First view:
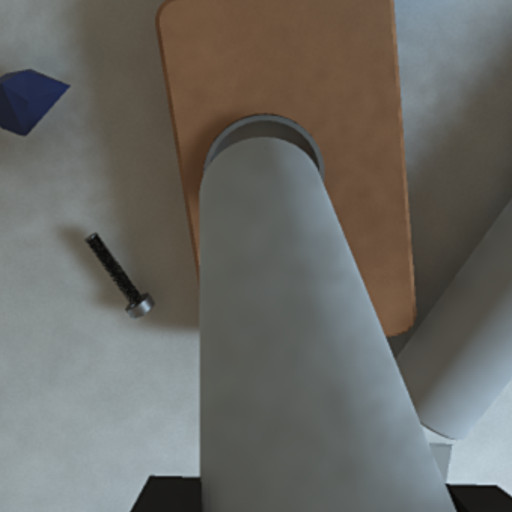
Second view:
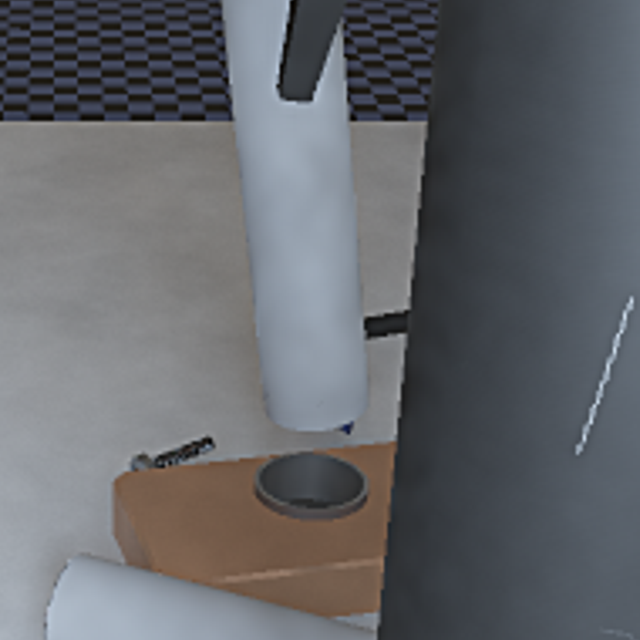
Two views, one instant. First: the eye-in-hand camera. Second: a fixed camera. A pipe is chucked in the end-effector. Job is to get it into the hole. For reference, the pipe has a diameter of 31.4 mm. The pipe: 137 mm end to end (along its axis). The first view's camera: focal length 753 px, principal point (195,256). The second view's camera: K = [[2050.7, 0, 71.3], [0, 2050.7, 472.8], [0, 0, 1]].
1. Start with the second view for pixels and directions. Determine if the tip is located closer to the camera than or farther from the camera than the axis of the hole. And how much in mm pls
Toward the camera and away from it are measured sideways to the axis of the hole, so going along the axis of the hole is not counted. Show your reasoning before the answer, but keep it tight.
The second view: tip at (316,403), hole at (311,480)
The first view: tip at (260,196), hole at (263,176)
Let g be the gap along the axis, d the offset away from the second view's camera, and s the offset to the right in the second view
s ≈ -0.2 mm
In the second view it looks 23.3 mm out along the axis: 0.86 g + 0.51 d = 23.3
In the first view it looks -2.1 mm across the axis (right is positive): -0.87 d + 0.49 s = -2.1
Solving: g = 25.7 mm, d = 2.3 mm
Answer: 2.3 mm farther
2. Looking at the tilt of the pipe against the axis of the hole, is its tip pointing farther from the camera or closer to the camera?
farther
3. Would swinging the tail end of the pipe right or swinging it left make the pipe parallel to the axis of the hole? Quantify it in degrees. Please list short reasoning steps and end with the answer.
Tip at (316,403)
50 mm back along its center line: (303,254)
If it were straight, that would be at (328,250)
The difference has a component of 24.5 px left
At about 3.51 px/mm, that's 24.5 / 3.51 = 7.0 mm
Its tail end leans asin(7.0 / 50) = 8° that way, so its tip points right
Answer: 8 degrees right
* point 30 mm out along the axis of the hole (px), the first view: (271,201)
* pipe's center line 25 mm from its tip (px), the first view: (269,238)
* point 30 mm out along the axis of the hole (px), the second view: (318,394)
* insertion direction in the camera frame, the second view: [0.00, 0.86, 0.51]
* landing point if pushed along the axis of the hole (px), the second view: (311,476)
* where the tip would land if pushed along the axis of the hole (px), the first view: (255,175)
